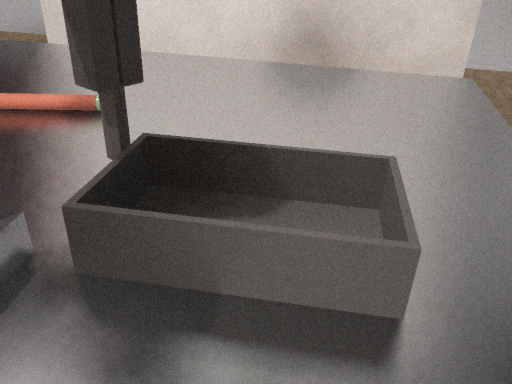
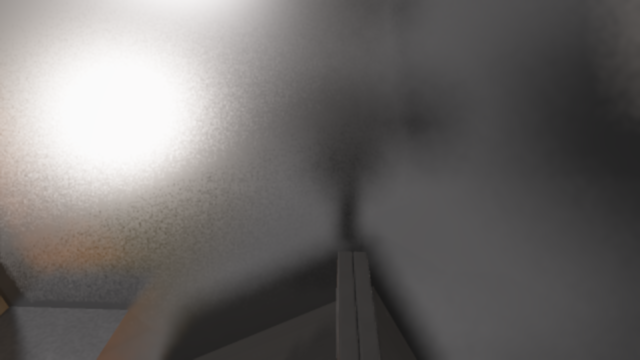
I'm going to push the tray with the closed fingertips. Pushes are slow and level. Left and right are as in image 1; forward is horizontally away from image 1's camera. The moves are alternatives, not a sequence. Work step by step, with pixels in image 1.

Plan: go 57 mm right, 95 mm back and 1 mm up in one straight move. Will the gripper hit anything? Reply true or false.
Path of the gripper's tip: (120, 160) to (197, 260)
Height above the table: 15 mm to 15 mm
After 13 mm, a finger hits the tray at (136, 139).
Answer: true

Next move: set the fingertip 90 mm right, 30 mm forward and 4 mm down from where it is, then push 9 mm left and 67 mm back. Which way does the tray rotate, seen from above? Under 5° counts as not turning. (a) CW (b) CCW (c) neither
Center of mass: (249, 218)
Path: (268, 151) to (255, 201)
The line of the push goes through the center of mass.
That leaves almost no lever to turn it.
Answer: c

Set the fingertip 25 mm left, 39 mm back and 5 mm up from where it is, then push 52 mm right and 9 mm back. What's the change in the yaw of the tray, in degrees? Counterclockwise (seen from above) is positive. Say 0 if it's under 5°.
Center of mass: (249, 218)
Path: (50, 180) to (146, 191)
The line of the push goes through the center of mass.
That leaves almost no lever to turn it.
Answer: 0
